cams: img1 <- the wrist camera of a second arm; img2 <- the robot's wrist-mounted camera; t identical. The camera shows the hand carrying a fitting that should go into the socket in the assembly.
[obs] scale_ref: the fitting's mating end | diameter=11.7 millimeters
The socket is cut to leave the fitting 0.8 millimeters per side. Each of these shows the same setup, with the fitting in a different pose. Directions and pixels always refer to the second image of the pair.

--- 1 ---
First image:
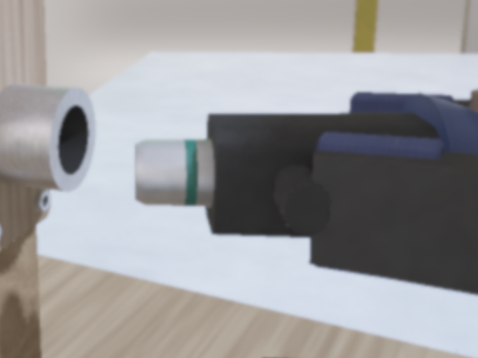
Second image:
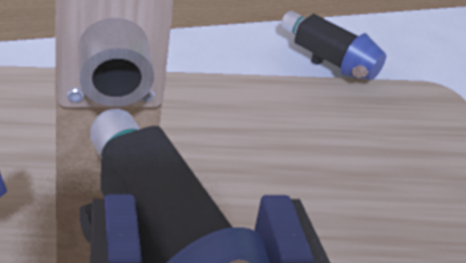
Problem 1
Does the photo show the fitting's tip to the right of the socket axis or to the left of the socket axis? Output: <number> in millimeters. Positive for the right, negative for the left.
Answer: -3
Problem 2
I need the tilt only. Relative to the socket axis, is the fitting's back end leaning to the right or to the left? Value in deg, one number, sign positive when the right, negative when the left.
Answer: +22
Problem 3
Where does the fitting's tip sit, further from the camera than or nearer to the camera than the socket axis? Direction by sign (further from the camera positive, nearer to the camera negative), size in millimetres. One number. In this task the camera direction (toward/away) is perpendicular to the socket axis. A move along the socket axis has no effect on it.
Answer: +4
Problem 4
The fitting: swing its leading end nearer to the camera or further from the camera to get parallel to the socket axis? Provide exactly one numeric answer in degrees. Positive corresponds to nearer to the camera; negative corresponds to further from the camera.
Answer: -3

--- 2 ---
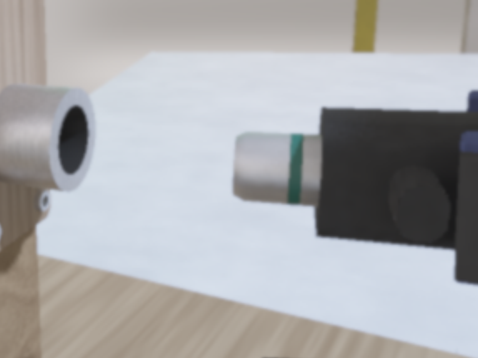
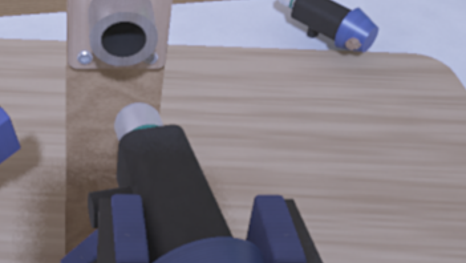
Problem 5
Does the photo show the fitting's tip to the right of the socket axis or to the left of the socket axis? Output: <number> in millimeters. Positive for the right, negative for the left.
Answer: +1
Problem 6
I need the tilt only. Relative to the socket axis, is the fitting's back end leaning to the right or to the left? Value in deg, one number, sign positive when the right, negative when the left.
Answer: +11
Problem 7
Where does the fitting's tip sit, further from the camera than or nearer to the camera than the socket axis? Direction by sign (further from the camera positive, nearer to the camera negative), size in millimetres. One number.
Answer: +2
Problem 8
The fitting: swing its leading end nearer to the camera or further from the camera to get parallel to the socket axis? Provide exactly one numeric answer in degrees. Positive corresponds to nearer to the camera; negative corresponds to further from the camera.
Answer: -2

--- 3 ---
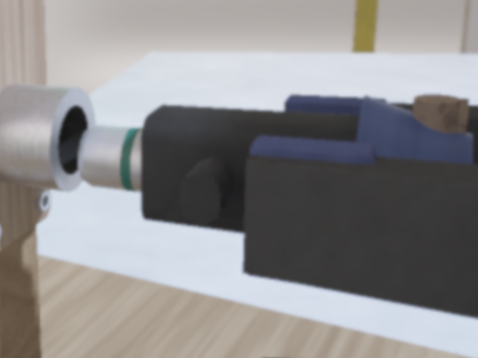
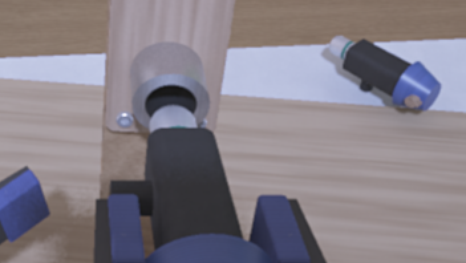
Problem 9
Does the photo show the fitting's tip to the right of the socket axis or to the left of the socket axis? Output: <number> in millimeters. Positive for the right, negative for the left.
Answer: 0
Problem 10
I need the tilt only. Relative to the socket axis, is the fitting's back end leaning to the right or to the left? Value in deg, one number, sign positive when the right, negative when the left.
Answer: +3
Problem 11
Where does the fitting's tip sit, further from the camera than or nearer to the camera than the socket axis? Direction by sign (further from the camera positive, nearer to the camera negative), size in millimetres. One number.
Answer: +3

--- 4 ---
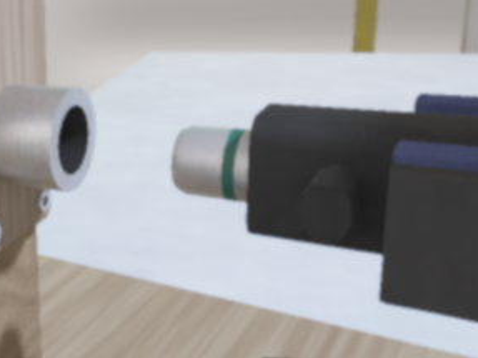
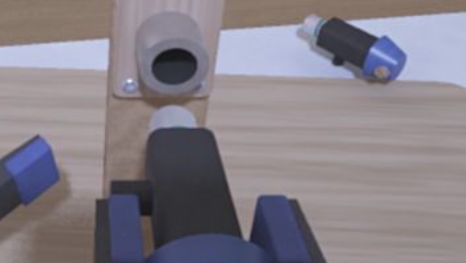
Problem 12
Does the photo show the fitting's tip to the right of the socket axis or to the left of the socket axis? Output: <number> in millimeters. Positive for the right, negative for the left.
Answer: -4
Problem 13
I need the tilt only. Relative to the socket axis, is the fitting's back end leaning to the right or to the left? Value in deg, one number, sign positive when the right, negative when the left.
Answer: 0
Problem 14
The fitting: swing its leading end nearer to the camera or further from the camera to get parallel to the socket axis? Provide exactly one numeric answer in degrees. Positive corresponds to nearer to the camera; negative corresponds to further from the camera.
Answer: 0

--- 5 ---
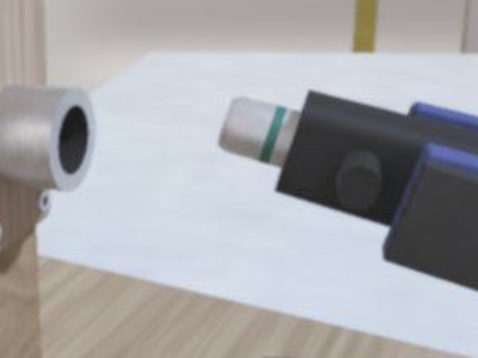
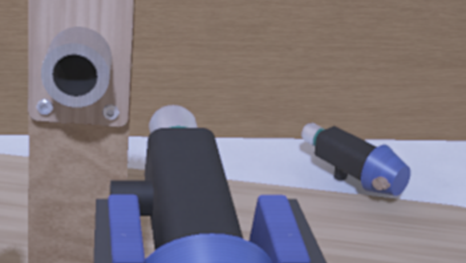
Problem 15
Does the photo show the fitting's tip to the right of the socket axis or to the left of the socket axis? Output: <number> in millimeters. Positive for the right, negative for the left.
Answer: +27
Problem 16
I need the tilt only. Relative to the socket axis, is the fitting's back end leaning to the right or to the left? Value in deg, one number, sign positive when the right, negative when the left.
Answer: +8
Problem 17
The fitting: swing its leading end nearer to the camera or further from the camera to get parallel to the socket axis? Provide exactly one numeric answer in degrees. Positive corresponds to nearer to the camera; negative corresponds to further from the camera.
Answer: -14
